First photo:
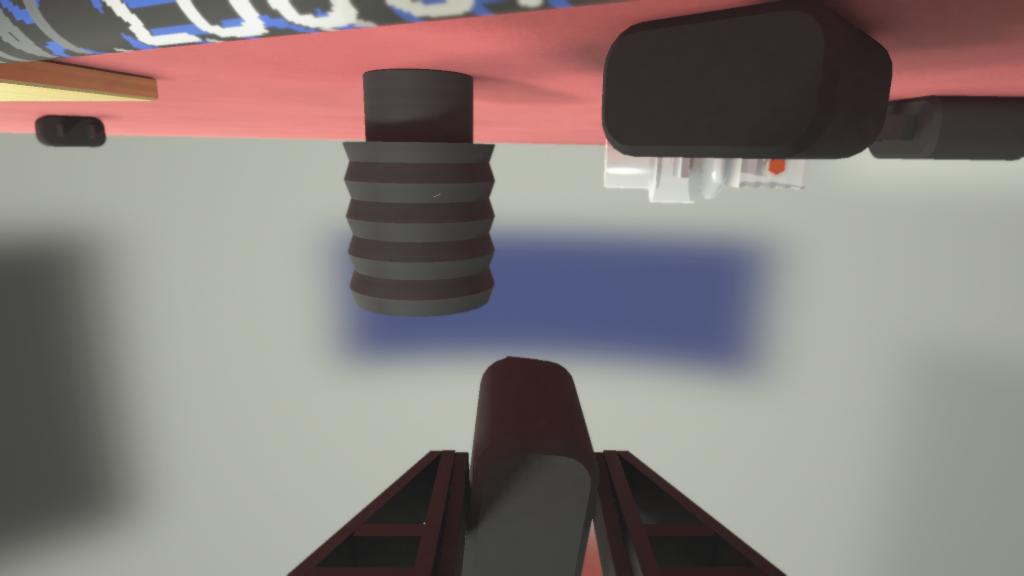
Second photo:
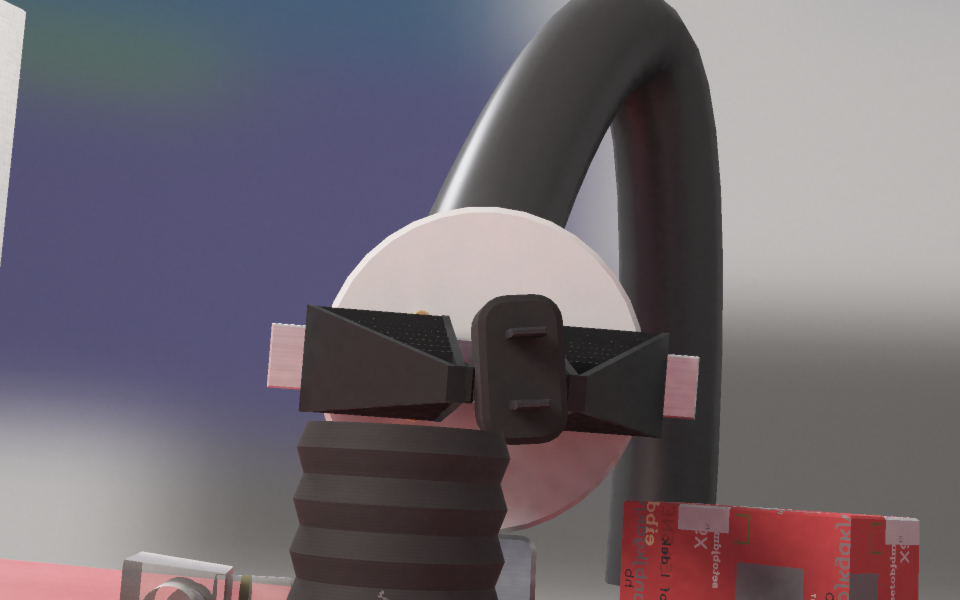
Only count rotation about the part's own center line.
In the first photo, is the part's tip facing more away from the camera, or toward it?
Away
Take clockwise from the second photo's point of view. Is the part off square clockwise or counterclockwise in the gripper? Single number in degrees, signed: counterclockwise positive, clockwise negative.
+7
